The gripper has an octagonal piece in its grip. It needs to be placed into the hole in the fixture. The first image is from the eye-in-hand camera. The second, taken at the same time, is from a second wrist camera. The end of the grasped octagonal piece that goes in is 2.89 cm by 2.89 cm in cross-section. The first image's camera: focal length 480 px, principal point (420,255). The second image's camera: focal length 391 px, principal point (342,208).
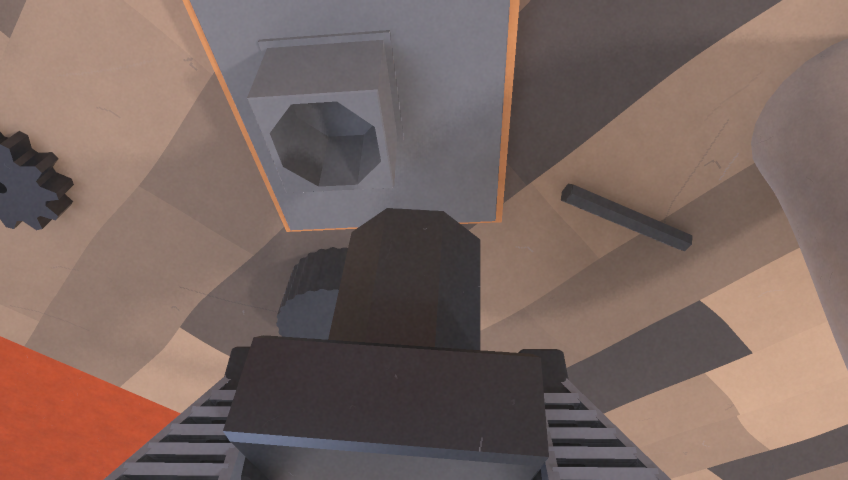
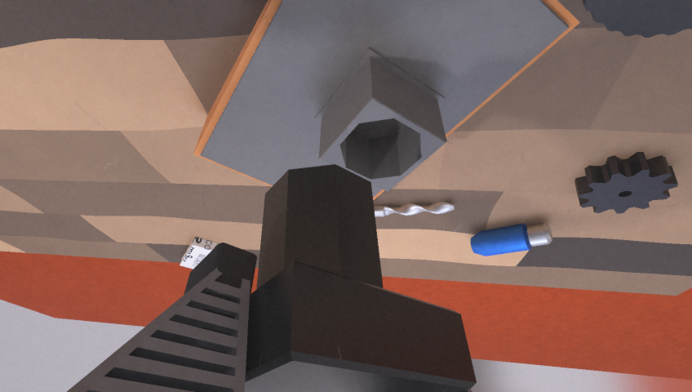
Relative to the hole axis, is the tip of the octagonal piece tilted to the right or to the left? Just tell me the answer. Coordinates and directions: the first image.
right
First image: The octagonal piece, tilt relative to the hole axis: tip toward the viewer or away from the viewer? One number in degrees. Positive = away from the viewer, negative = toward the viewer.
-1
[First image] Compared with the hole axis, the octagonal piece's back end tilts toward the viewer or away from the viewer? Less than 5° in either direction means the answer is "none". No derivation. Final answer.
none
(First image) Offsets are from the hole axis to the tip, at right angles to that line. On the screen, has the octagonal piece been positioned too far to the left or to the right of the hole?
It has been positioned too far to the right.
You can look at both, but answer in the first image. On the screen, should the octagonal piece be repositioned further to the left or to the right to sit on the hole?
It should be repositioned further to the left.
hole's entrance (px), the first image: (326,147)
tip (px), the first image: (416,249)
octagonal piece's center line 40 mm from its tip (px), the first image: (398,419)
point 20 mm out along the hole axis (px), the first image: (316,198)
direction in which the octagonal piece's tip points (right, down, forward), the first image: [0.08, -0.79, 0.61]
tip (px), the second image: (321,198)
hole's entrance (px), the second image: (381,151)
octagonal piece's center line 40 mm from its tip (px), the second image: (323,341)
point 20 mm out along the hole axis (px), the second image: (384,192)
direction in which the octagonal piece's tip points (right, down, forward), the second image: [-0.05, -0.81, 0.59]
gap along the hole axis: 36.4 mm
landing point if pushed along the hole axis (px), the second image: (326,116)
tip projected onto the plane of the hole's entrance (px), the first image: (418,148)
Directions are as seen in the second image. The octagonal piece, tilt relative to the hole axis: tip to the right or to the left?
left
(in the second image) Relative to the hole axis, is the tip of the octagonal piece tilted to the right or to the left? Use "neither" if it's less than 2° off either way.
left
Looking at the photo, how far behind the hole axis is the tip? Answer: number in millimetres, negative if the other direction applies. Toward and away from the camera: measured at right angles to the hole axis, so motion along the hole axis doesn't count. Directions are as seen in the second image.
-16.7
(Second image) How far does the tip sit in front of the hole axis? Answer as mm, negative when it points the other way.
+16.7
